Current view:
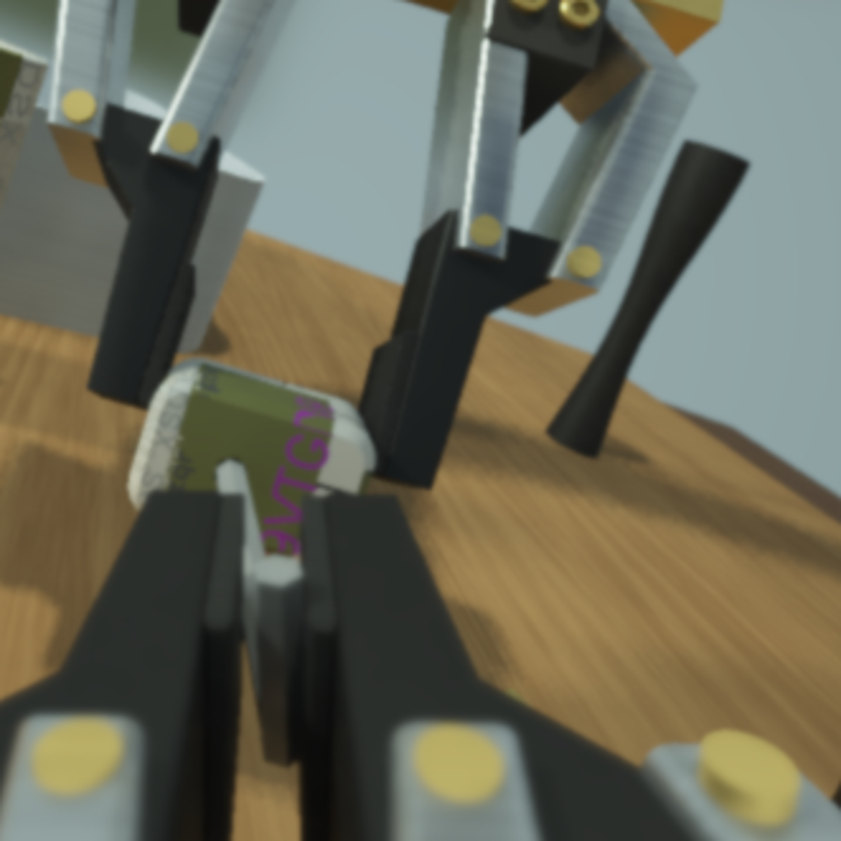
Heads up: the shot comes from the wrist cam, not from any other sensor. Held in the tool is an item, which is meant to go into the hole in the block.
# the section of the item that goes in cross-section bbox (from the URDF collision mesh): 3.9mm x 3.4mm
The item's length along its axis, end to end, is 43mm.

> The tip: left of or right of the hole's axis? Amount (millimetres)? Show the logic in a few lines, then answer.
Tip at (230, 472), hole at (231, 473)
Gap along the axis ≈ 2.7 mm
Pushed straight in, it lands at (231, 466)
Its miss has a component of 1.3 px left
Scale that way ≈ 7.72 px/mm
Offset = 1.3 / 7.72 = 0.2 mm
Answer: left, 0.2 mm

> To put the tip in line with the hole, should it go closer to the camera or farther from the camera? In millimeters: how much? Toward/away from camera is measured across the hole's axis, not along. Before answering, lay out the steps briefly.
Tip at (230, 472), hole at (231, 473)
Gap along the axis ≈ 2.7 mm
Pushed straight in, it lands at (231, 466)
Its miss has a component of 7.7 px closer to the camera
Scale that way ≈ 7.56 px/mm
Offset = 7.7 / 7.56 = 1.0 mm
Answer: farther, 1.0 mm

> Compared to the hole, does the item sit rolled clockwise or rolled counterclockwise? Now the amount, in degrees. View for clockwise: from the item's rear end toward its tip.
counterclockwise, 19°

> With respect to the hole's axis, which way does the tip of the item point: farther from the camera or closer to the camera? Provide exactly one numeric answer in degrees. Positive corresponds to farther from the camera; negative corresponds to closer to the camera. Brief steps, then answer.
Tip at (230, 472)
30 mm back along its center line: (262, 632)
If it were straight, that would be at (215, 578)
The difference has a component of 51.9 px farther from the camera
At about 10.57 px/mm, that's 51.9 / 10.57 = 4.9 mm
Its rear end leans asin(4.9 / 30) = 9° that way, so its tip points closer to the camera
Answer: -9

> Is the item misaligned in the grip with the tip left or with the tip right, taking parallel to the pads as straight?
left

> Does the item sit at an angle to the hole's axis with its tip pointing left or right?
left

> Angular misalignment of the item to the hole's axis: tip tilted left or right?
left

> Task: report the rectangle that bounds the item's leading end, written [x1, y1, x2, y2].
[216, 459, 243, 485]

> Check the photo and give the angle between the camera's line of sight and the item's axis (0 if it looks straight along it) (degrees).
29°

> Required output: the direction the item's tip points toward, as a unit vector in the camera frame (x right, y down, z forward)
[-0.16, -0.26, 0.95]
